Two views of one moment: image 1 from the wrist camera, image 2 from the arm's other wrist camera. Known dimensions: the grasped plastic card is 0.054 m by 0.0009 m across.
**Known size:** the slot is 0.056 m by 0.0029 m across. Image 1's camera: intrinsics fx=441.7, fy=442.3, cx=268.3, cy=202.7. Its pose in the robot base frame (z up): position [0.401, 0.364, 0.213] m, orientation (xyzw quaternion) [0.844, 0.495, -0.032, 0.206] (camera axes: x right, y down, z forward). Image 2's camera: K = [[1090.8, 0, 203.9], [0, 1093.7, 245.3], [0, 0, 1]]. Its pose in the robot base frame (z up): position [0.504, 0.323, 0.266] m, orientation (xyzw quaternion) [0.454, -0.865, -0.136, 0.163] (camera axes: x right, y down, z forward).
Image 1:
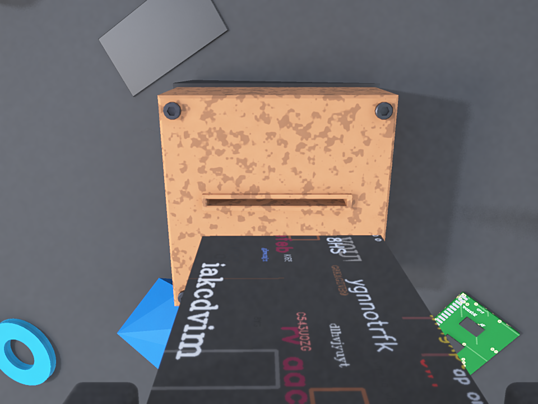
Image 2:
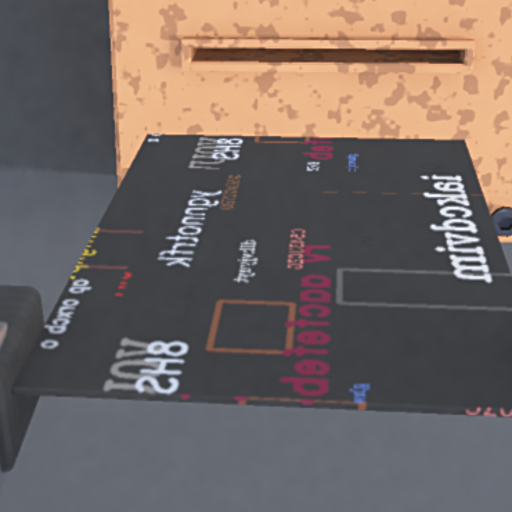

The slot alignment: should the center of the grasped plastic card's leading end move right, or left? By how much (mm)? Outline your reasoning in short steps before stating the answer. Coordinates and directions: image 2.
Tip at (303, 138), slot at (326, 56)
Gap along the axis ≈ 43.3 mm
Pushed straight in, it lands at (307, 75)
Its miss has a component of 17.6 px left
Scale that way ≈ 4.87 px/mm
Offset = 17.6 / 4.87 = 3.6 mm
=> right, 3.6 mm
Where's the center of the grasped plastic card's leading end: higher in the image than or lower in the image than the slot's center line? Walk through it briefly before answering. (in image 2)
Tip at (303, 138), slot at (326, 56)
Gap along the axis ≈ 43.3 mm
Pushed straight in, it lands at (307, 75)
Its miss has a component of 20.1 px down in the image
Scale that way ≈ 4.79 px/mm
Offset = 20.1 / 4.79 = 4.2 mm
=> lower
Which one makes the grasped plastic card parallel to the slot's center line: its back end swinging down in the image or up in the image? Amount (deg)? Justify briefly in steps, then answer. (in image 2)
Tip at (303, 138)
50 mm back along its center line: (291, 256)
If it were straight, that would be at (295, 255)
The difference has a component of 1.1 px down in the image
At about 7.12 px/mm, that's 1.1 / 7.12 = 0.2 mm
Its back end leans asin(0.2 / 50) = 0° that way
=> 0°
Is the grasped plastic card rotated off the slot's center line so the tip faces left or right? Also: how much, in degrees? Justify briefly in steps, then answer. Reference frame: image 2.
Tip at (303, 138)
50 mm back along its center line: (291, 256)
If it were straight, that would be at (295, 255)
The difference has a component of 3.9 px left
At about 7.78 px/mm, that's 3.9 / 7.78 = 0.5 mm
Its back end leans asin(0.5 / 50) = 1° that way, so its tip points right
=> right, 1°
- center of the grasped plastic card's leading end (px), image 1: (291, 236)
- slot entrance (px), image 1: (276, 202)
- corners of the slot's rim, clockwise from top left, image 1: (206, 199), (347, 199), (346, 206), (206, 206)
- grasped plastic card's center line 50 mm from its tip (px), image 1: (307, 337)
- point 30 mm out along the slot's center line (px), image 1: (278, 232)
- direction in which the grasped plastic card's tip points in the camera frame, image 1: [-0.01, -0.32, 0.95]
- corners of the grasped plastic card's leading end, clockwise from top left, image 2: (155, 133), (456, 139), (455, 144), (155, 138)
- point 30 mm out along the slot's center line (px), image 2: (325, 94)
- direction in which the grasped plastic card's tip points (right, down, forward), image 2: [0.11, -0.39, 0.91]
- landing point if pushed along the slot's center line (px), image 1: (286, 192)
